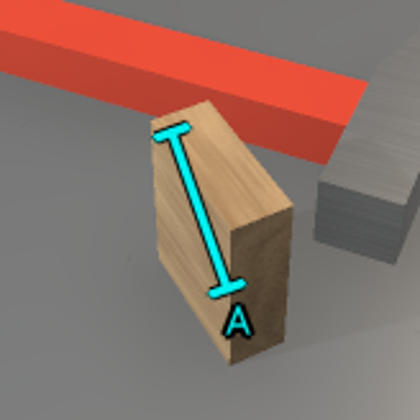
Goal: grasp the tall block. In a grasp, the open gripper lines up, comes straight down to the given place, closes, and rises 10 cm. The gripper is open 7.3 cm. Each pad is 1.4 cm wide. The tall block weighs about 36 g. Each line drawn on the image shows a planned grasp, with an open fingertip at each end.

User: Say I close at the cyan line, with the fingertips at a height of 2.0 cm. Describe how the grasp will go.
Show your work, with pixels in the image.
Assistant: Open fingertips: (171, 132) and (227, 288)
Way in: a finger hits the tall block at (251, 191).
Answer: A finger hits the tall block on the way in.
